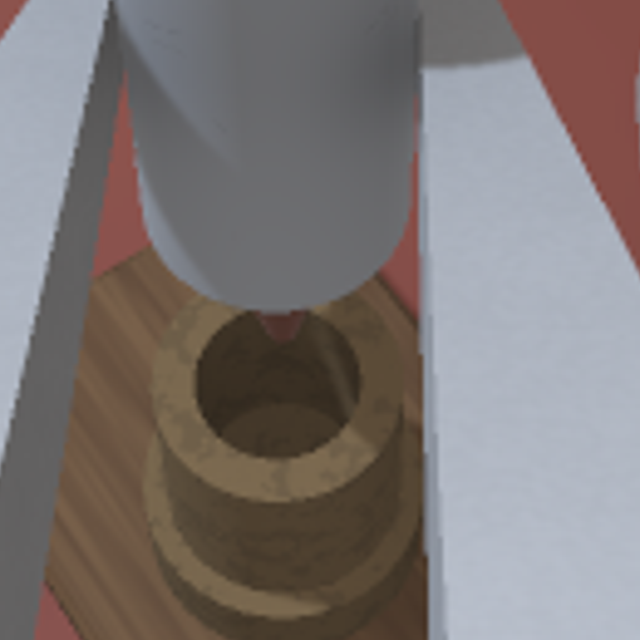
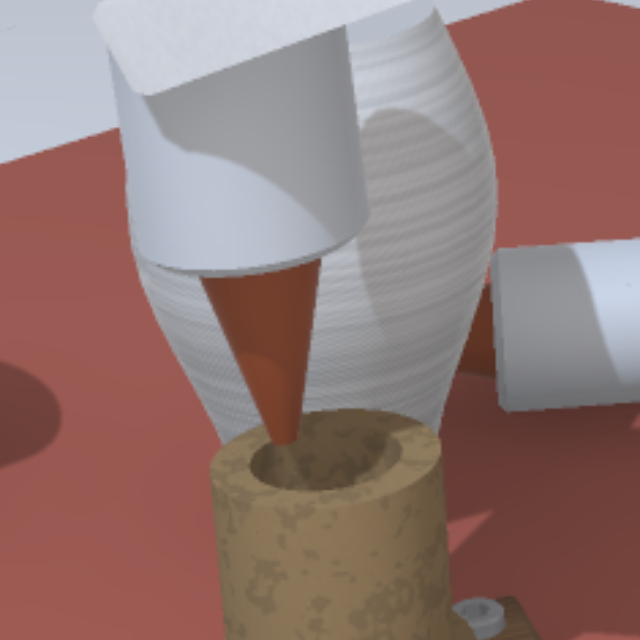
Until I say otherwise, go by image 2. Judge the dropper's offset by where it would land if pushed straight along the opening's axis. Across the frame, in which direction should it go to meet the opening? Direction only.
right
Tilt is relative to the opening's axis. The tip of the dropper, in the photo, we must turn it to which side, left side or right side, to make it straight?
left
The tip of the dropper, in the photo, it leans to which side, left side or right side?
right
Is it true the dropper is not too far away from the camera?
No
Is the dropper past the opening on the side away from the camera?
Yes
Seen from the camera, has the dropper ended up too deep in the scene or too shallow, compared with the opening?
Too deep
